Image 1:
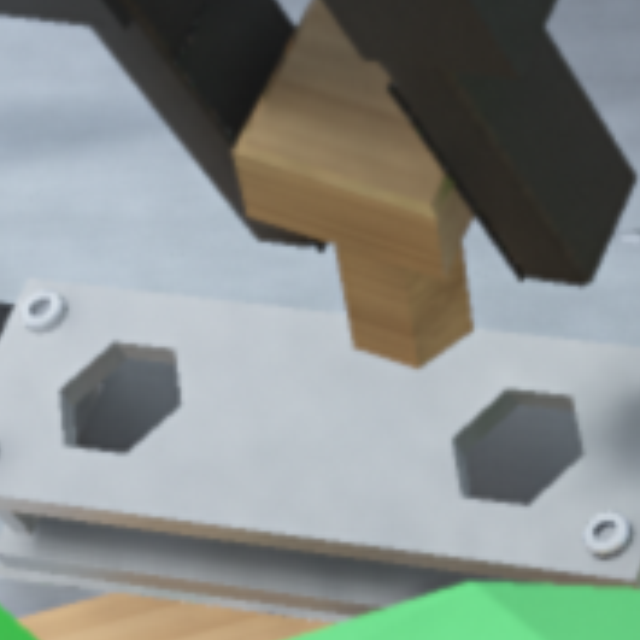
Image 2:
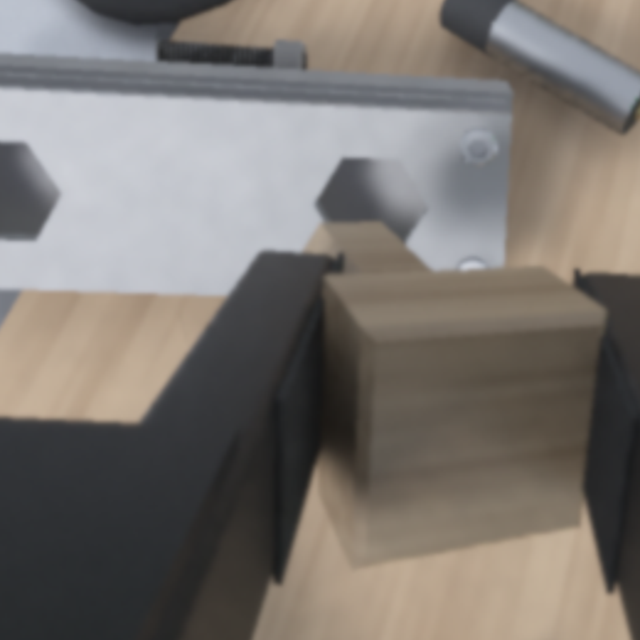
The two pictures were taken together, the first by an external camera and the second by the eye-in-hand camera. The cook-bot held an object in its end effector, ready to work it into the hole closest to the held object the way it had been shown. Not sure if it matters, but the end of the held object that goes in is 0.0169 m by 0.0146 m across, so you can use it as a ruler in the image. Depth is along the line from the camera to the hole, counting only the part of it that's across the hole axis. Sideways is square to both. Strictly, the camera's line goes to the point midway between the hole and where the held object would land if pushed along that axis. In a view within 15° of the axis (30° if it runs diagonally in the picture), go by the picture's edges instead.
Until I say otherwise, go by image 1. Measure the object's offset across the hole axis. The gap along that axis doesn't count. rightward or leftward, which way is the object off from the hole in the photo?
leftward
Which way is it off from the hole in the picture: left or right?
Left
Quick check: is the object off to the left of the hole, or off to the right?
It's off to the left.
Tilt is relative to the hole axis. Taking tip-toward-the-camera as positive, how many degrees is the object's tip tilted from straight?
-16 degrees
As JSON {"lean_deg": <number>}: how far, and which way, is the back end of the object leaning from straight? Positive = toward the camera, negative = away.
{"lean_deg": 16}
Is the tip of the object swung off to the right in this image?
No.
